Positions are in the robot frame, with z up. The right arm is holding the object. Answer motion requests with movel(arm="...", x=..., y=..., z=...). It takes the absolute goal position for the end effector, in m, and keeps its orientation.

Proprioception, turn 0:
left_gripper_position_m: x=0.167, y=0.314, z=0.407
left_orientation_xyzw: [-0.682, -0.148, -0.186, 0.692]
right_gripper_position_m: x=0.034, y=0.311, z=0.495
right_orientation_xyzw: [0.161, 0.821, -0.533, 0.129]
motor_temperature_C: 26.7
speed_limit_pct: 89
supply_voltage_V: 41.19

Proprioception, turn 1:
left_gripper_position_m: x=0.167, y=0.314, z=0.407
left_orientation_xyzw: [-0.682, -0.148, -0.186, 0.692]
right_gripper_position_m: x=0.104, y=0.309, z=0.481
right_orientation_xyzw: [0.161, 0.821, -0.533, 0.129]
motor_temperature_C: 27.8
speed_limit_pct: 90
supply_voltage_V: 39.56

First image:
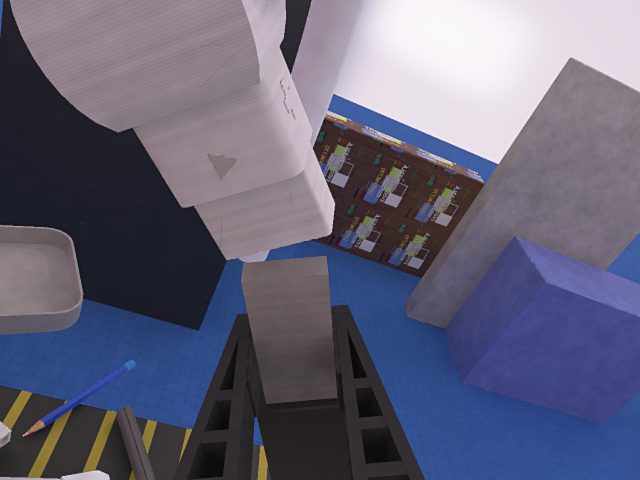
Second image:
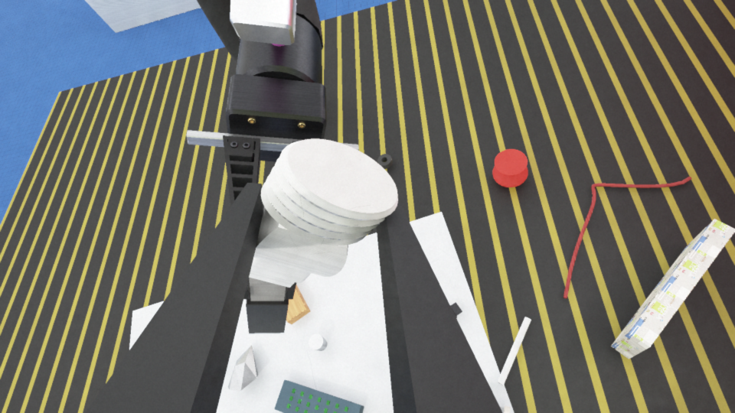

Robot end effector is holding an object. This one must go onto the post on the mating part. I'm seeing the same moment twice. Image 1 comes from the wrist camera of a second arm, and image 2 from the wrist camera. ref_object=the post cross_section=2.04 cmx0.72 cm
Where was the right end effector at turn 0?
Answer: x=0.034, y=0.311, z=0.495
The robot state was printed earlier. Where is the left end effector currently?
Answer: x=0.167, y=0.314, z=0.407
